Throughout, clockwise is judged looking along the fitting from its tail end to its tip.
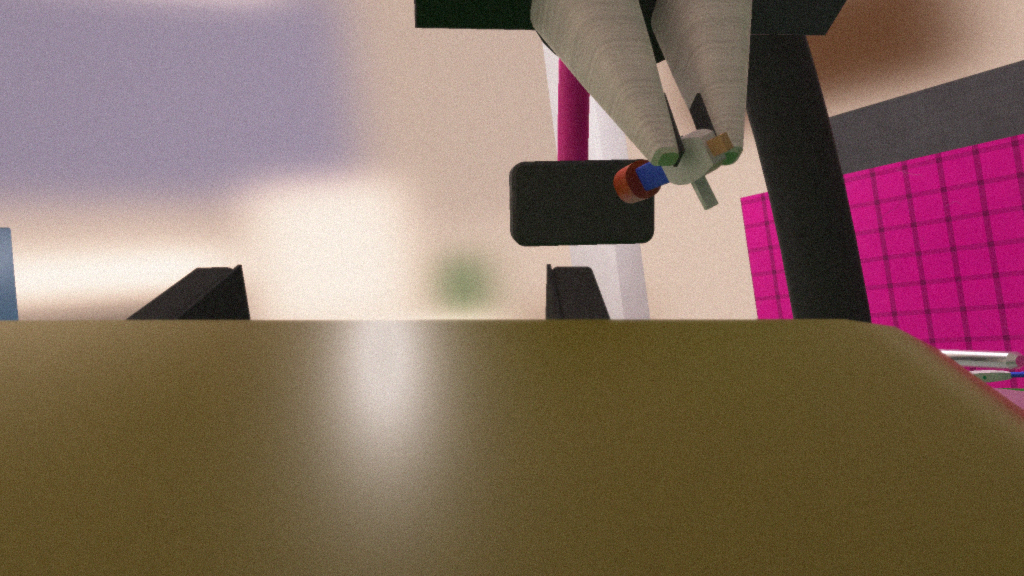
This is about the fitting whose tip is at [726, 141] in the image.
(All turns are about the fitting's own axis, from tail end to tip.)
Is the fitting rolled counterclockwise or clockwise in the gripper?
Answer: Clockwise
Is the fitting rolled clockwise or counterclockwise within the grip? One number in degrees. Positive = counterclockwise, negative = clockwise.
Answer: -26
